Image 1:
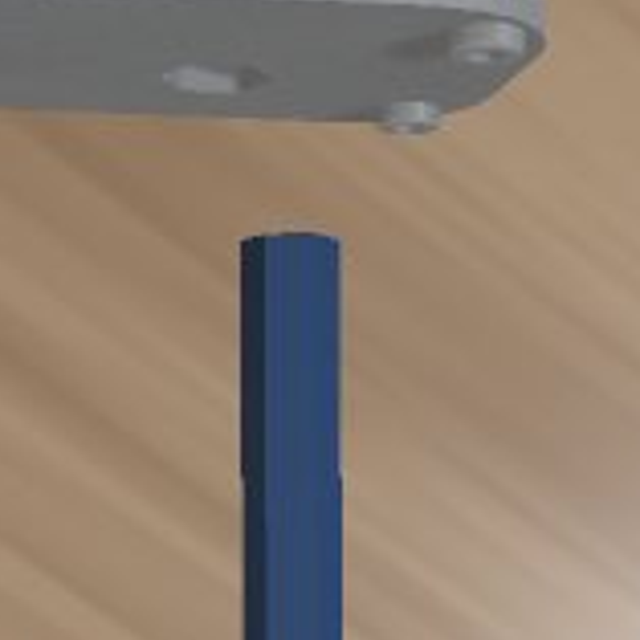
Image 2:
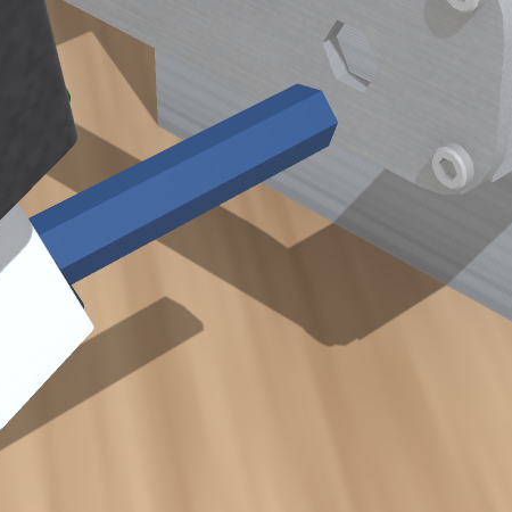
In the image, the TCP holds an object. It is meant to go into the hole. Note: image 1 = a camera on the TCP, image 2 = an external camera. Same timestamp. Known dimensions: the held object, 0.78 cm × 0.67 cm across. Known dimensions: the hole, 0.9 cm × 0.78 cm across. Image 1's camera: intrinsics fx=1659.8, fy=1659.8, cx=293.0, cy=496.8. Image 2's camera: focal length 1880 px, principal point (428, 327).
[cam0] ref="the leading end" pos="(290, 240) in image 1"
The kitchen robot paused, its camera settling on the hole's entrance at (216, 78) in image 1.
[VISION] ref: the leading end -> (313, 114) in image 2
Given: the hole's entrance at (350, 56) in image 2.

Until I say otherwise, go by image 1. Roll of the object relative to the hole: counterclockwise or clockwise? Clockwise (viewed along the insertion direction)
Counterclockwise
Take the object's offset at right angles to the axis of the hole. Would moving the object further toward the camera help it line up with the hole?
Yes
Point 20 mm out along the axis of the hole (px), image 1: (216, 338)
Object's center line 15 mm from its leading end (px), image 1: (291, 433)
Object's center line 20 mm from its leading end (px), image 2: (180, 183)
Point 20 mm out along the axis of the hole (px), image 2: (225, 118)
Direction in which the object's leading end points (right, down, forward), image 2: [0.66, -0.43, 0.62]
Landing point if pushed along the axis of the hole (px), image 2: (386, 76)
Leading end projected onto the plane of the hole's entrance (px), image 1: (290, 83)
